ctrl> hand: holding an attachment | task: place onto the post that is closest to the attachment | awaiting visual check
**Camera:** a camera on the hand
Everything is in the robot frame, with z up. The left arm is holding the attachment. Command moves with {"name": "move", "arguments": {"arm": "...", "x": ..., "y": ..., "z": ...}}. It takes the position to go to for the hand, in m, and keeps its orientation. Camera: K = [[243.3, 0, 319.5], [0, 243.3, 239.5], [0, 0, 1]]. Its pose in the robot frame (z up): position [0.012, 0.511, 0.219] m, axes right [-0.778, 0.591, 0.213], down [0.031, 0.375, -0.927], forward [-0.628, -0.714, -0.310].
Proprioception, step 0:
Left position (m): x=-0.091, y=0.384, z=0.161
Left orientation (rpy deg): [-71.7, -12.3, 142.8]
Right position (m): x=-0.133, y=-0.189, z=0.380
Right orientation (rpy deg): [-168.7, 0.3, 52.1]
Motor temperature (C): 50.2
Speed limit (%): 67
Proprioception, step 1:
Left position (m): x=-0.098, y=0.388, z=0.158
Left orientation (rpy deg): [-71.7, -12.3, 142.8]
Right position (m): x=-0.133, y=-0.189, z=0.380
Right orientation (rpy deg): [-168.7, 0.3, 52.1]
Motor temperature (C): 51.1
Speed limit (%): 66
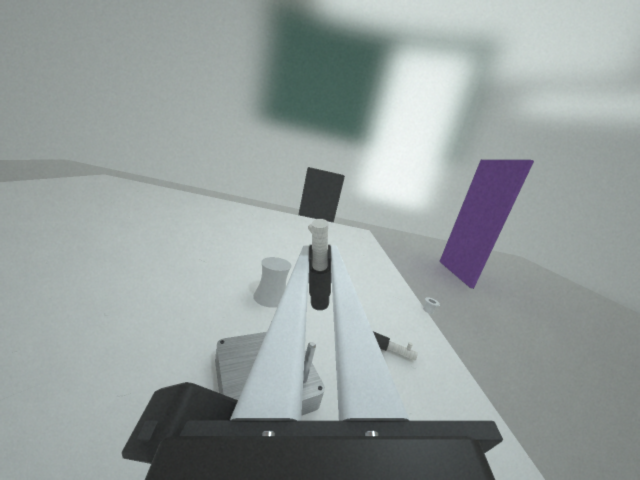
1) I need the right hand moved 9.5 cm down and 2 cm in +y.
{"name": "move", "arguments": {"arm": "right", "x": -0.133, "y": -0.169, "z": 0.285}}
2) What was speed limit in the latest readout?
66%
